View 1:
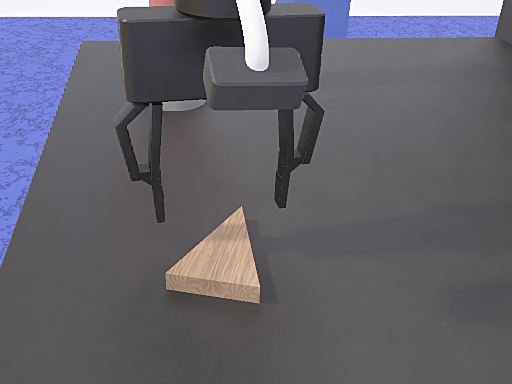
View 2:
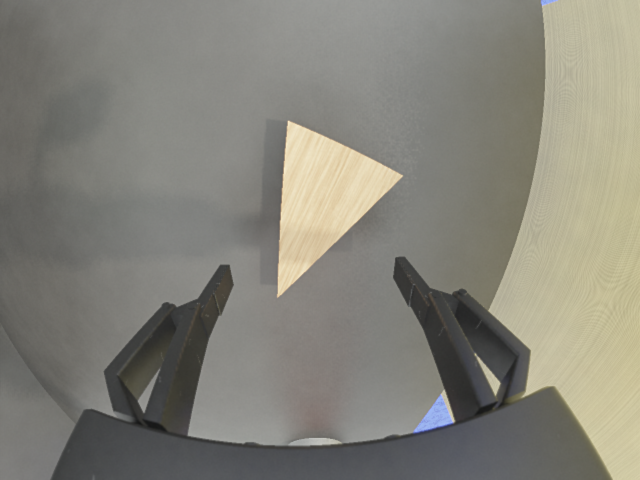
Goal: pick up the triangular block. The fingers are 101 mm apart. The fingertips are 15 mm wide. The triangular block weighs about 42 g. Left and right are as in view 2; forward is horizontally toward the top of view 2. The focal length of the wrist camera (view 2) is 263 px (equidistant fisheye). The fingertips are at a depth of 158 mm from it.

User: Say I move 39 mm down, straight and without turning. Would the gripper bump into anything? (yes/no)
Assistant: yes

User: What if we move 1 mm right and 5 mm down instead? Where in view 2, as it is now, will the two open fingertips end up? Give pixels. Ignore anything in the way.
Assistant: (234, 270) and (392, 263)

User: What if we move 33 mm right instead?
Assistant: (284, 274) and (440, 265)
